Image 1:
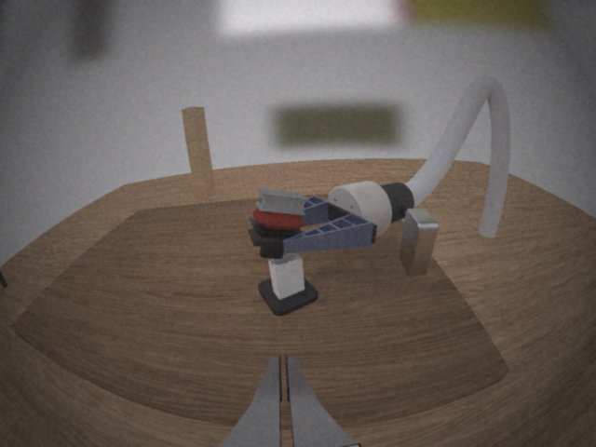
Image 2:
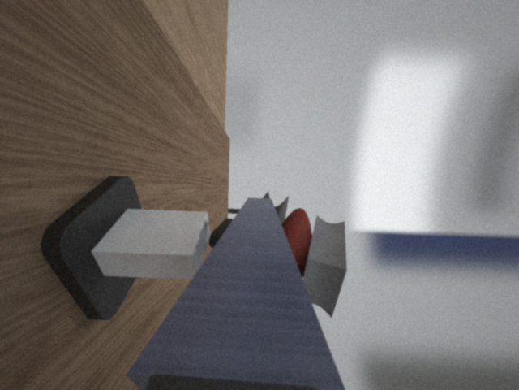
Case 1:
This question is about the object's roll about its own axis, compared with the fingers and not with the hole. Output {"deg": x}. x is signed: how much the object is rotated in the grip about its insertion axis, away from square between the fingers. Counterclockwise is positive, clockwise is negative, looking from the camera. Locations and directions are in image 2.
{"deg": -10}
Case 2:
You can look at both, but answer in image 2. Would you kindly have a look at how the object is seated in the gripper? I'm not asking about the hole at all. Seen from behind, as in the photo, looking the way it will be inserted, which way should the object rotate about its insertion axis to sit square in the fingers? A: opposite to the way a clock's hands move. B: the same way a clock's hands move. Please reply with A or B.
A
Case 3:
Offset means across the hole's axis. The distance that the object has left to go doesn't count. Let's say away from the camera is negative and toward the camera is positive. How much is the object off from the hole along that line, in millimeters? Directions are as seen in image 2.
-14.8 mm
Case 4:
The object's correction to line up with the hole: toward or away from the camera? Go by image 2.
Toward
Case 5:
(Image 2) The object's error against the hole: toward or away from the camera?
Away
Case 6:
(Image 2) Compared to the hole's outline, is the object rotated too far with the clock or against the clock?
with
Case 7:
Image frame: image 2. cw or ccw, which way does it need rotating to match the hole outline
ccw
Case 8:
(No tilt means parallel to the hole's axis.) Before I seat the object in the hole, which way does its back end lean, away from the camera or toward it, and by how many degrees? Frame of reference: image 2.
Toward the camera, by 13 degrees.
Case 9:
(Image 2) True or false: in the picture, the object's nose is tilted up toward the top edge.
True
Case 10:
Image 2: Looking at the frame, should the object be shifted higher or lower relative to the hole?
Lower
